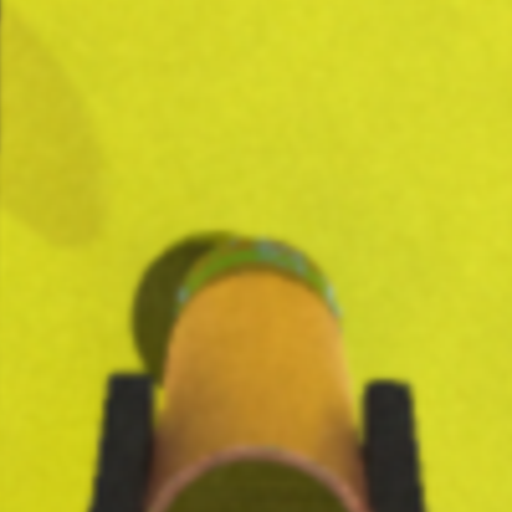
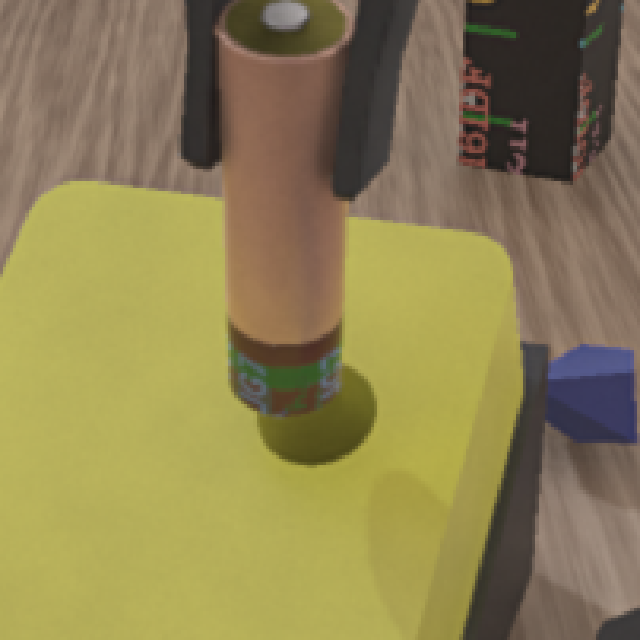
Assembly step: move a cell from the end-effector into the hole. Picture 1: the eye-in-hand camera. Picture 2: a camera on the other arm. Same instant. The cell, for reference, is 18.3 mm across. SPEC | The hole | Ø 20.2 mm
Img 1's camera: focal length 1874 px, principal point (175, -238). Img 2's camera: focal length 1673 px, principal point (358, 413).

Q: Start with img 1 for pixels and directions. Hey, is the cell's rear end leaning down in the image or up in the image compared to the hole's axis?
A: Down
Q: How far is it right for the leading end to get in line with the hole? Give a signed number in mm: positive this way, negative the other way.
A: -4
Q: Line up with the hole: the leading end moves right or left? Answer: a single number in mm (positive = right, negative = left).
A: -4
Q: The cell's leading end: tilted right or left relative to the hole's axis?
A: Right
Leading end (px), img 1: (257, 318)
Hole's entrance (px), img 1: (217, 319)
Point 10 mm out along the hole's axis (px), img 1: (224, 318)
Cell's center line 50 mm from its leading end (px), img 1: (257, 491)
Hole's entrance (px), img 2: (316, 412)
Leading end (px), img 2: (285, 378)
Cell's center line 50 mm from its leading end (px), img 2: (285, 116)
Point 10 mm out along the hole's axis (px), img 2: (306, 380)
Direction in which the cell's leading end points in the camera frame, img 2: [-0.03, 0.71, 0.70]
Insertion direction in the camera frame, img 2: [0.14, 0.51, 0.85]
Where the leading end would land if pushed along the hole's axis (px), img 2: (295, 408)
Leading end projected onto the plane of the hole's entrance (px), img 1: (249, 318)
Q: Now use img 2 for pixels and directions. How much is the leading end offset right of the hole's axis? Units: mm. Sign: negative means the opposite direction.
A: -3
